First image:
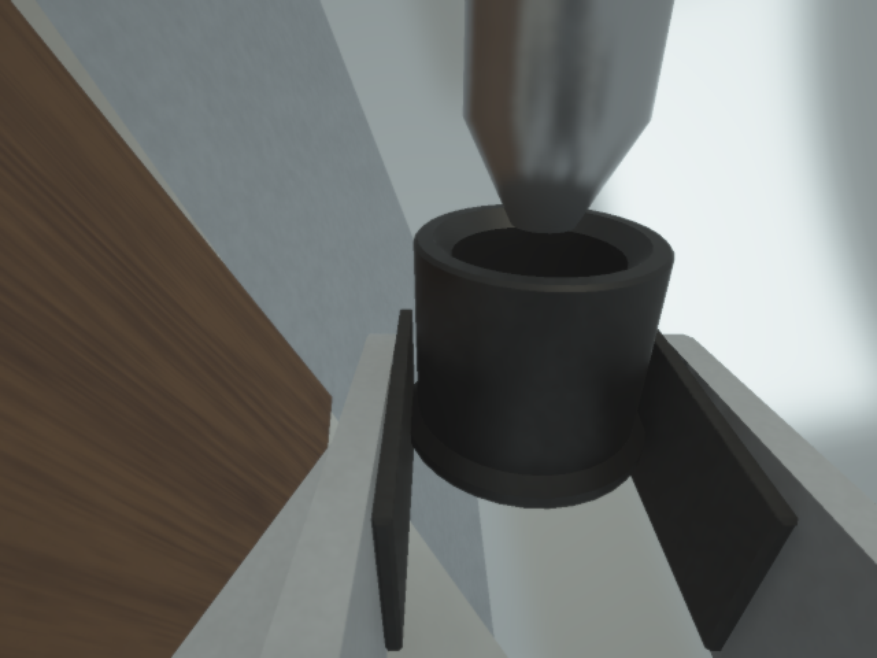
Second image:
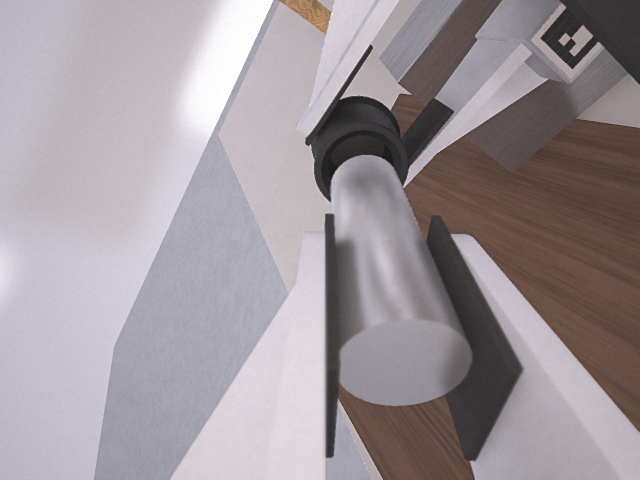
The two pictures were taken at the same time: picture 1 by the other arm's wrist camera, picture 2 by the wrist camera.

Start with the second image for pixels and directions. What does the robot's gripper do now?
It's lined up and straight, so push it straight in.

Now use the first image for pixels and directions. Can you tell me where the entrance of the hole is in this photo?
(539, 235)

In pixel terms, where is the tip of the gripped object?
(542, 223)

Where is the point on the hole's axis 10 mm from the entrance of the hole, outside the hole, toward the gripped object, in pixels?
(550, 128)

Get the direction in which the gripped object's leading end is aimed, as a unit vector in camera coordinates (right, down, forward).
[0.00, 0.87, 0.49]

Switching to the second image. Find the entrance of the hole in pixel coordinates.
(361, 170)

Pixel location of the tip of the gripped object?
(361, 171)

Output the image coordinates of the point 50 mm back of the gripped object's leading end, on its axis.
(389, 305)

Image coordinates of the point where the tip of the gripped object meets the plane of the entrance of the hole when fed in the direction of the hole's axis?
(360, 169)

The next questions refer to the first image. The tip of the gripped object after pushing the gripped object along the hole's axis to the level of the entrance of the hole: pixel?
(541, 235)
